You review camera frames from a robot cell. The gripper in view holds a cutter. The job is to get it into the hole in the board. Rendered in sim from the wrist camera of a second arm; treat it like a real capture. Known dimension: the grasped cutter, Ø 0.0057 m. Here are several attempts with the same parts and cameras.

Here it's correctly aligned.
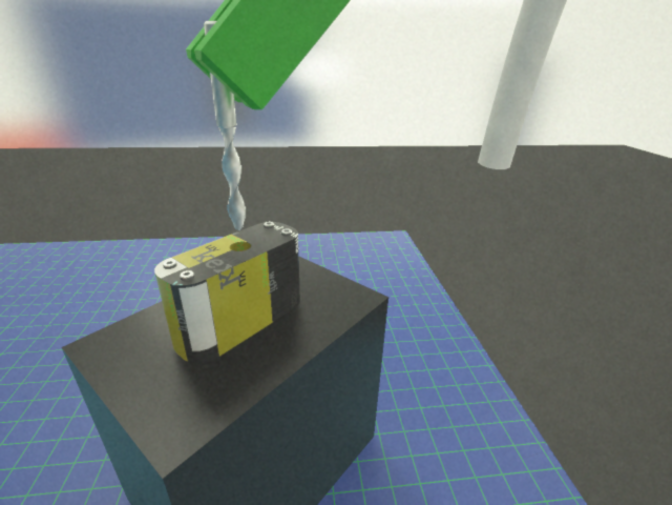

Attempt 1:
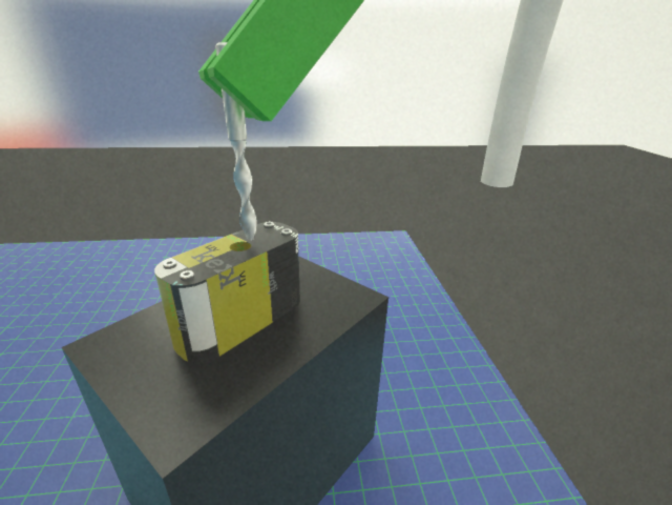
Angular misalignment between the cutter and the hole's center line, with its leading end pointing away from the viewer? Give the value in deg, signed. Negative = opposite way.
-5

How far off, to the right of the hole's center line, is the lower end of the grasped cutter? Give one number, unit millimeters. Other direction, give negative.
3.6
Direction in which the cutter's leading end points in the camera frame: [0.02, 0.91, 0.41]
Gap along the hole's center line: 2.8 mm

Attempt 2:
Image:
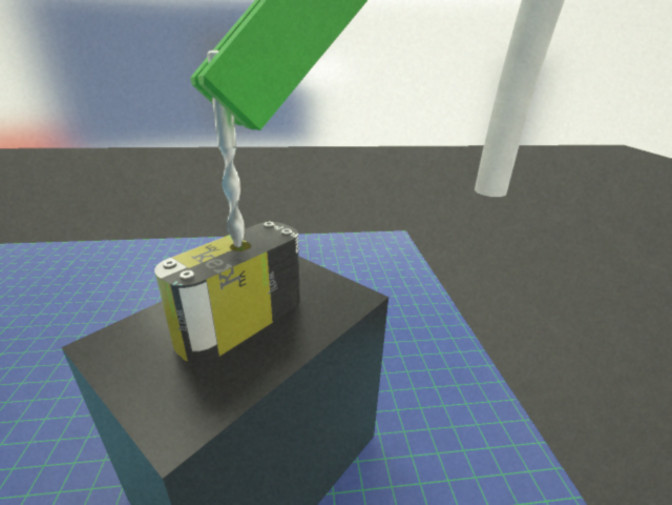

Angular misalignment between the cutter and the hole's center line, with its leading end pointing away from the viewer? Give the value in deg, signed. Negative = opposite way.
-5

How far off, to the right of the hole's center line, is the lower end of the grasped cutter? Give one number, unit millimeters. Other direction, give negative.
-0.9
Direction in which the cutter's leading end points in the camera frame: [-0.01, 0.92, 0.40]
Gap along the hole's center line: 0.7 mm

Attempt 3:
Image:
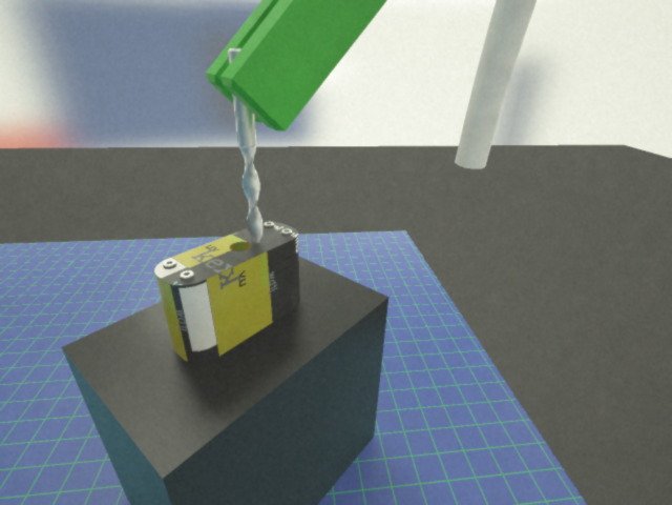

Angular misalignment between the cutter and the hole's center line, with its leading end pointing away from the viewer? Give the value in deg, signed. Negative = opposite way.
0

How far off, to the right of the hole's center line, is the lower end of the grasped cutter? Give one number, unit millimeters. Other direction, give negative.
5.5
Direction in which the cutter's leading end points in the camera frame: [-0.02, 0.88, 0.48]
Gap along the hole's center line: 1.3 mm

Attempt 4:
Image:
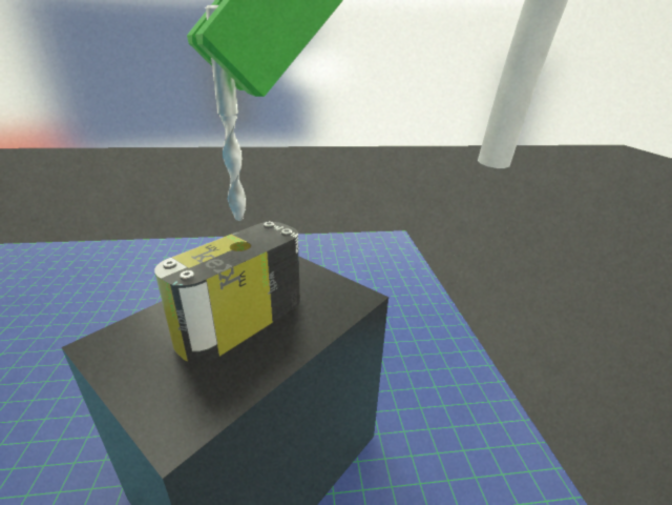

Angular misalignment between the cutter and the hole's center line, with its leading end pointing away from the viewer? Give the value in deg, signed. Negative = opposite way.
0

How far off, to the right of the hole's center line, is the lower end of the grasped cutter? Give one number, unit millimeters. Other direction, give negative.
0.4
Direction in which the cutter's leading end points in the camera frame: [-0.03, 0.88, 0.48]
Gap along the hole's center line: 10.9 mm

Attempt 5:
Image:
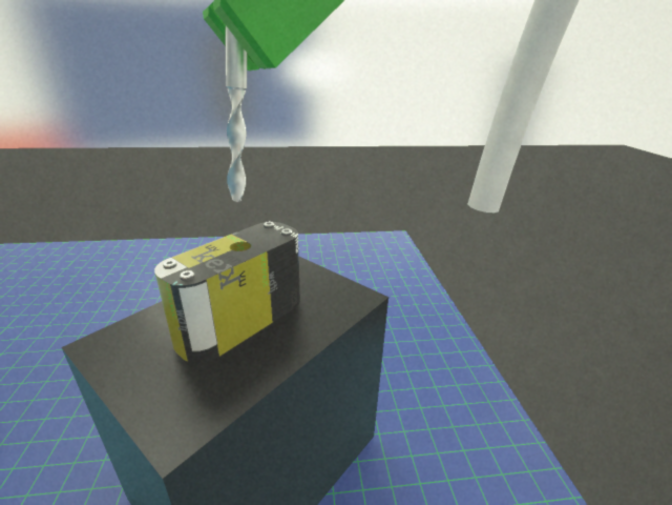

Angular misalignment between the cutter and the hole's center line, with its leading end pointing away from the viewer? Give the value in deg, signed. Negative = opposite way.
-6

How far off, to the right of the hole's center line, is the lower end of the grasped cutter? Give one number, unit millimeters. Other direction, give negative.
0.4
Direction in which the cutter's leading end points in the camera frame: [-0.10, 0.93, 0.36]
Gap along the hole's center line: 17.9 mm

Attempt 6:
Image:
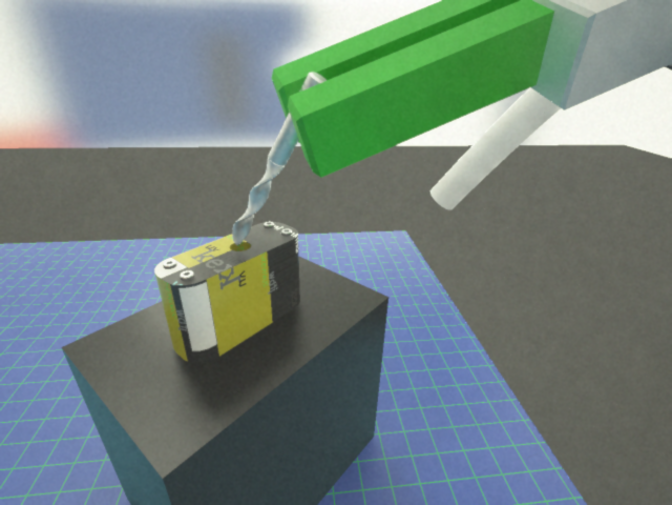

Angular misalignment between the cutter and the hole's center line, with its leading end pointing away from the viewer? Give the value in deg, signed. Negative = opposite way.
17

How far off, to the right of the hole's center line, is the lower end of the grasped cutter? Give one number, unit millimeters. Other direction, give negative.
-1.2
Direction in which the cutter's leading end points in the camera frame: [-0.51, 0.68, 0.52]
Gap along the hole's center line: 3.5 mm

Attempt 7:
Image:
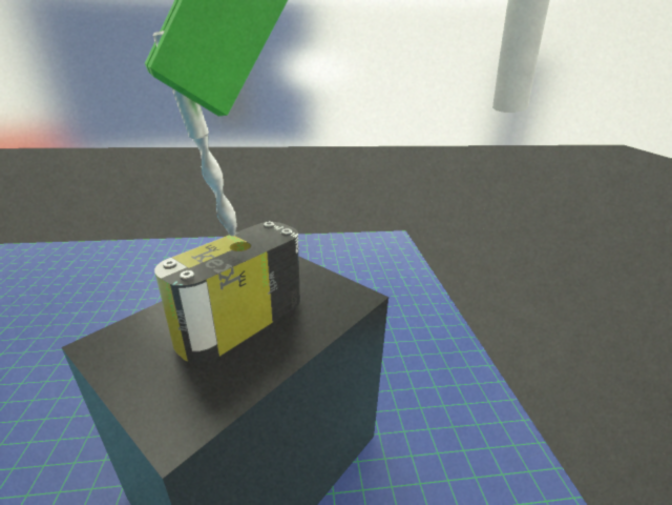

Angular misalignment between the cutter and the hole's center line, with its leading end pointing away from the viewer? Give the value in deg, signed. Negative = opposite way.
2

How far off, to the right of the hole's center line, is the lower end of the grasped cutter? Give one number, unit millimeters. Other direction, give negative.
-2.2
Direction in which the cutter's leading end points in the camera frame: [0.14, 0.83, 0.54]
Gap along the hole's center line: 5.8 mm
